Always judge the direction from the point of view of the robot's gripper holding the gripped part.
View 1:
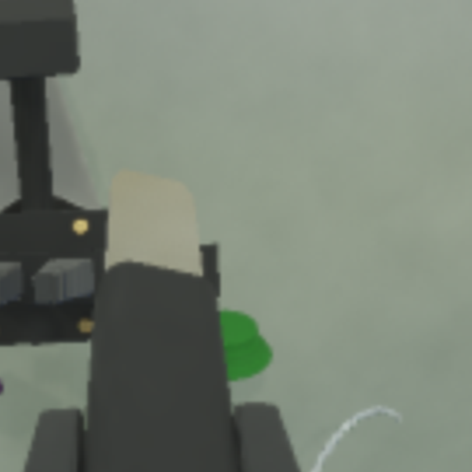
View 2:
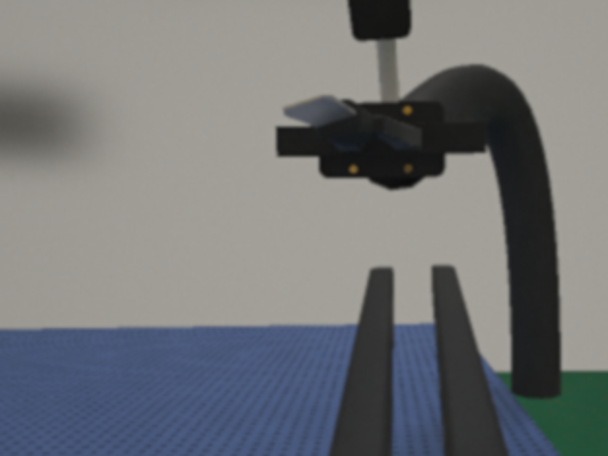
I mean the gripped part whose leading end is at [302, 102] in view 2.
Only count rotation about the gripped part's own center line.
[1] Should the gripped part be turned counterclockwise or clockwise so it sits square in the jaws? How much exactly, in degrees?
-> Counterclockwise, 15°

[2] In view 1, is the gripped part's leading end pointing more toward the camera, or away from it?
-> Away

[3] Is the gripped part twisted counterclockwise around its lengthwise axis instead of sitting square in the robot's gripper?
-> No
